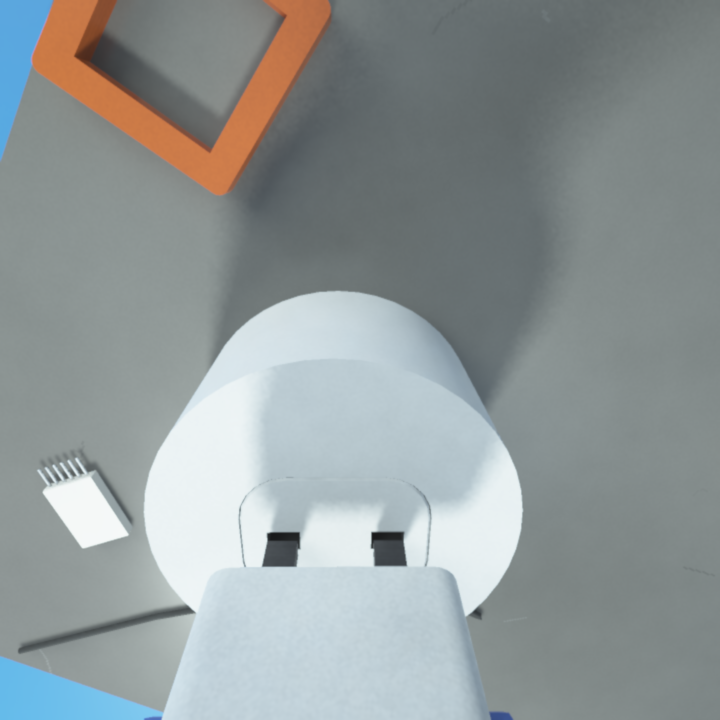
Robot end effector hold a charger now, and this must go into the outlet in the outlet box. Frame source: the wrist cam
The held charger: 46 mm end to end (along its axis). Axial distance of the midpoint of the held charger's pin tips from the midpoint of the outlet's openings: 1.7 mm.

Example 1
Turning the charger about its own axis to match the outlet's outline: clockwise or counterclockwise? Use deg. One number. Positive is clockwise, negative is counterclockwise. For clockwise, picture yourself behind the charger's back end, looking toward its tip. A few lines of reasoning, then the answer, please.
Across its tip, its midline runs from [267, 546] to [403, 546]
Matched to the outlet, that would run from [267, 546] to [403, 546]
So it's rolled about 0°
Final answer: 0
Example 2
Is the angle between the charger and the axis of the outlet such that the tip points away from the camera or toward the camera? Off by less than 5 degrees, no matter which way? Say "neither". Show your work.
Tip at [335, 546]
30 mm back along its center line: [330, 689]
If it were straight, that would be at [331, 689]
The difference has a component of 0.2 px away from the camera
At about 4.33 px/mm, that's 0.2 / 4.33 = 0.0 mm
Its back end leans asin(0.0 / 30) = 0° that way
Final answer: neither
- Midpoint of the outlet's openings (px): [335, 540]
